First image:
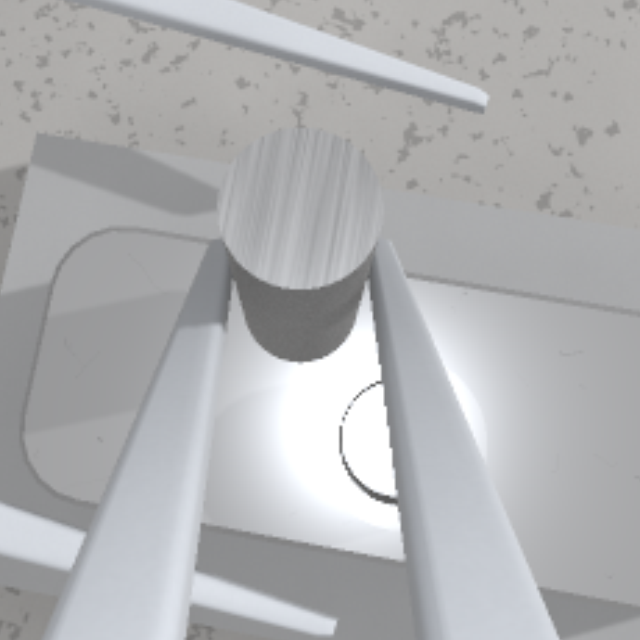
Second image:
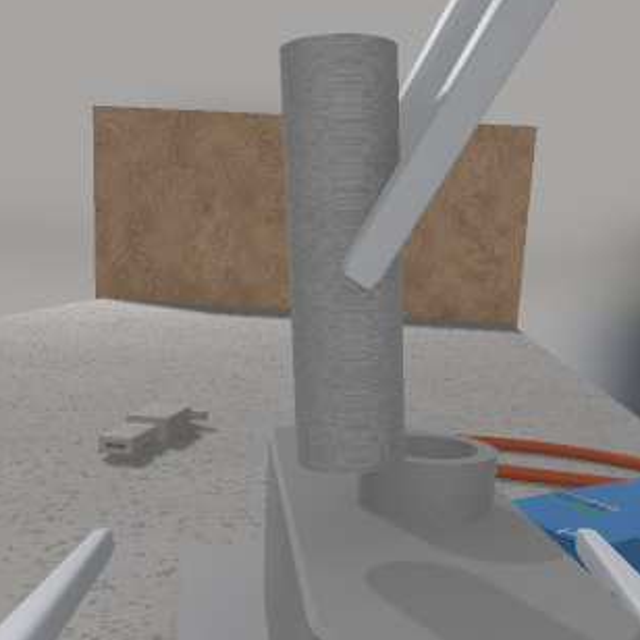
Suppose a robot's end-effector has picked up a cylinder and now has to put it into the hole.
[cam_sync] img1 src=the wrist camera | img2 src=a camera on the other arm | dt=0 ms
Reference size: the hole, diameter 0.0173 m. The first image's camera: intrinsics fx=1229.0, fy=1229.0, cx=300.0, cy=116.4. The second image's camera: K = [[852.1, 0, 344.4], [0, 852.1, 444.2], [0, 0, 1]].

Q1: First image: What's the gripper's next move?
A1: Tilt the cylinder's rear end 3° to the left and 4° toward the bottom of the picture, pivoting on its tip. Move the cylinder 13.9 mm to the right and 18.6 mm toward the bottom of the picture. Then guide it straight in.
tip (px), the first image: x=300, y=304
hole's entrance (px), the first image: x=401, y=440
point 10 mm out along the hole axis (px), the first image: x=403, y=441
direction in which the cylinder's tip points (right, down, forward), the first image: [0.00, 0.31, 0.95]
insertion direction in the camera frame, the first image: [0.05, 0.24, 0.97]
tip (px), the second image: x=351, y=460
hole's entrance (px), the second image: x=428, y=446
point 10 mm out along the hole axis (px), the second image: x=432, y=389
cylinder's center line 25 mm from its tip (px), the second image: x=345, y=291
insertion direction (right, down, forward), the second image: [-0.05, 0.97, 0.23]
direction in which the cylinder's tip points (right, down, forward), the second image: [0.03, 0.98, 0.20]
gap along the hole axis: 1.6 mm
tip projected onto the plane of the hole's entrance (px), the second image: x=350, y=470
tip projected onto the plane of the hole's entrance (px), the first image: x=301, y=305

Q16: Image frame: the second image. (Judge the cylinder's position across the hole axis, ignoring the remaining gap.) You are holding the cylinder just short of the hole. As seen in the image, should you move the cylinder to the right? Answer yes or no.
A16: Yes

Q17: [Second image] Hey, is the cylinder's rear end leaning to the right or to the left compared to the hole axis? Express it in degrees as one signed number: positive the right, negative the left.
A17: -5

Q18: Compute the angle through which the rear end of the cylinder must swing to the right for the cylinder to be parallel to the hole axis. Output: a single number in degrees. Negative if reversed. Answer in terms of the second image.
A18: 5
